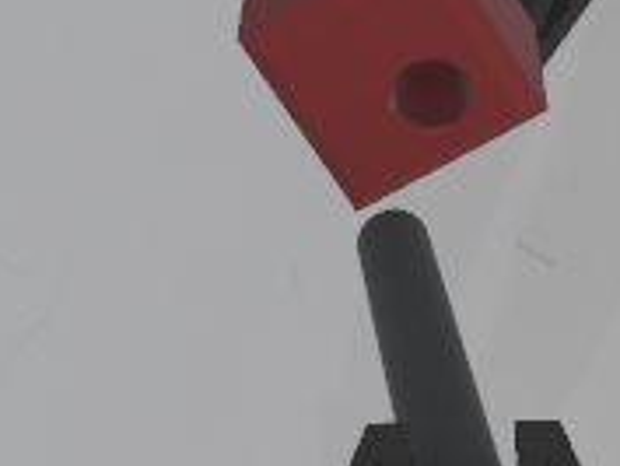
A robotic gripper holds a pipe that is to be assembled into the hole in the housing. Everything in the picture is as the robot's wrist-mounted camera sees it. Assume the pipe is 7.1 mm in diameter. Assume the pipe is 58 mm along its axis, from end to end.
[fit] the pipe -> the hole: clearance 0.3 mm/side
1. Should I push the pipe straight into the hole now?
No. Tilt the pipe's rear end 6° to the left and 9° away from the viewer, pivoting on its tip. Shift the pipe 4.2 mm to the right and 12.1 mm toward the viewer. Then guide it straight in.
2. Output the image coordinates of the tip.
(393, 243)
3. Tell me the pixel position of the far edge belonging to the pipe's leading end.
(395, 277)
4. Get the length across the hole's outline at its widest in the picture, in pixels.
77 px
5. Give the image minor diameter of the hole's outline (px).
69 px
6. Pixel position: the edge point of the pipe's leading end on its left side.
(357, 246)
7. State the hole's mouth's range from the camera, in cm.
20.3 cm
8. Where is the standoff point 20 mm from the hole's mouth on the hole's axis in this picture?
(437, 197)
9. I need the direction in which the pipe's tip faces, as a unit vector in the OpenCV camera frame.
[-0.10, -0.20, 0.97]
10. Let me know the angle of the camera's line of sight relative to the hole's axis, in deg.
27°
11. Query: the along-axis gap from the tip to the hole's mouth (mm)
7.3 mm
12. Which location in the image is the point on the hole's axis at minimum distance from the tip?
(433, 130)
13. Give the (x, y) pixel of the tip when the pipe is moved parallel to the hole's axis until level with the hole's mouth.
(392, 206)
